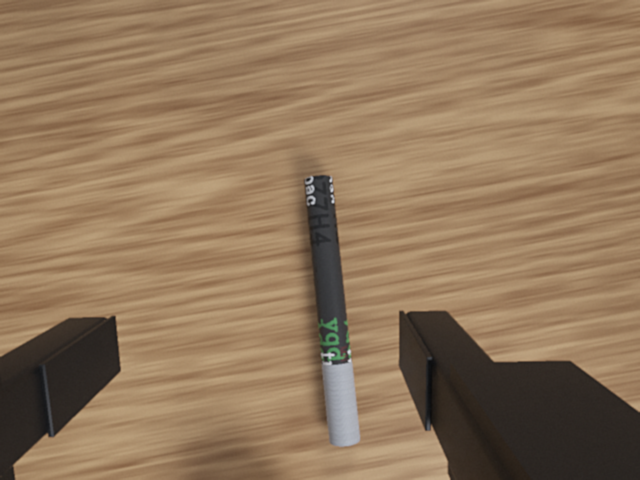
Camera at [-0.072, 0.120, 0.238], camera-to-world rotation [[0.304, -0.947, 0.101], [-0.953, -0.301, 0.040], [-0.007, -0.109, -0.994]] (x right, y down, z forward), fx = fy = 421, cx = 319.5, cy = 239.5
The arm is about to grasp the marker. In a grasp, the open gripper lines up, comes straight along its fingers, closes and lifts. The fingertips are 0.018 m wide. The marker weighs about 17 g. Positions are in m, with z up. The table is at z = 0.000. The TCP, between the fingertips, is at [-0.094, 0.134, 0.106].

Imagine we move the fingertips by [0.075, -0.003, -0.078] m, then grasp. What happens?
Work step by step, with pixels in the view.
Open fingertips: [250, 181] and [419, 178]
Their height above the table: 0.028 m
Way in: clear.
Between the pads: nothing. They close 0.010 m short of it.
Answer: The fingers miss it, and close on air.

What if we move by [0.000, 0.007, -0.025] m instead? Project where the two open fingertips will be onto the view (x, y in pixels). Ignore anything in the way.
[132, 328] and [367, 323]

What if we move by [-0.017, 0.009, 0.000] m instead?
[71, 387] and [353, 382]

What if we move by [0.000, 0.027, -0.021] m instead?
[77, 312] and [316, 307]
